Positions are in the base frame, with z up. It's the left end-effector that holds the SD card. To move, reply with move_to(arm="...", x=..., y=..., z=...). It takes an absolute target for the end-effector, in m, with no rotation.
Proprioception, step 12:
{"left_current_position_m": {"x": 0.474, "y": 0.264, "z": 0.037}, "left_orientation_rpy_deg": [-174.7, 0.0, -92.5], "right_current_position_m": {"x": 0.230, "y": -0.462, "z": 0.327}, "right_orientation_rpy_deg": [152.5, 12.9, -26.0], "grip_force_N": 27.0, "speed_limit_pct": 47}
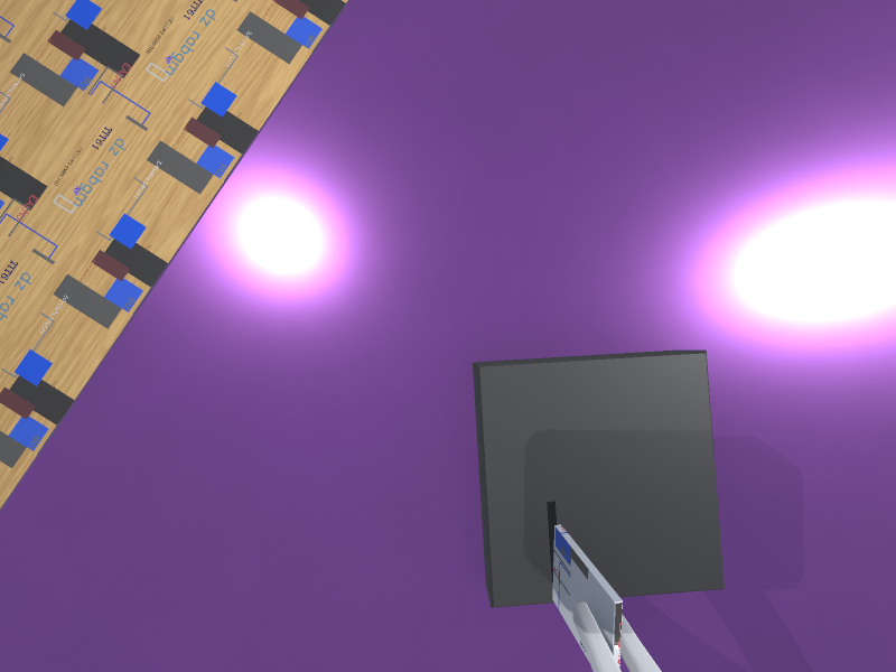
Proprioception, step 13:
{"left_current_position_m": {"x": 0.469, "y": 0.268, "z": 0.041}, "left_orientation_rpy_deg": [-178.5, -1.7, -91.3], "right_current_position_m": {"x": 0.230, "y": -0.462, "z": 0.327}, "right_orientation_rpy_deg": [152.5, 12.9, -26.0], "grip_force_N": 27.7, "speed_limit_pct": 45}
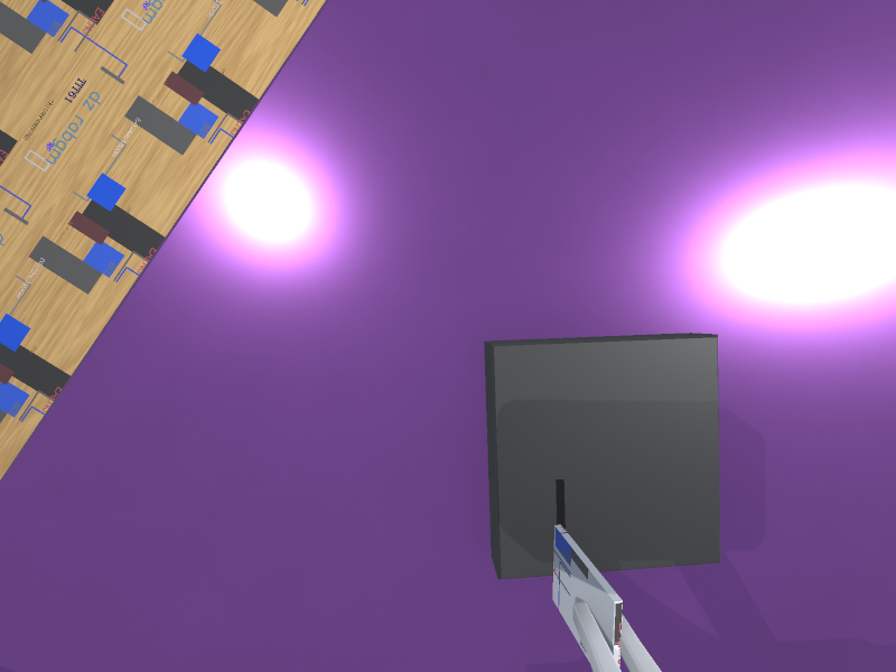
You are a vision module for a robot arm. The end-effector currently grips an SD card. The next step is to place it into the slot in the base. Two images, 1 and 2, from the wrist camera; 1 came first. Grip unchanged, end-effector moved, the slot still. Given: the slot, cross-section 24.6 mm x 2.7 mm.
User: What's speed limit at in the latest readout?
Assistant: 45%
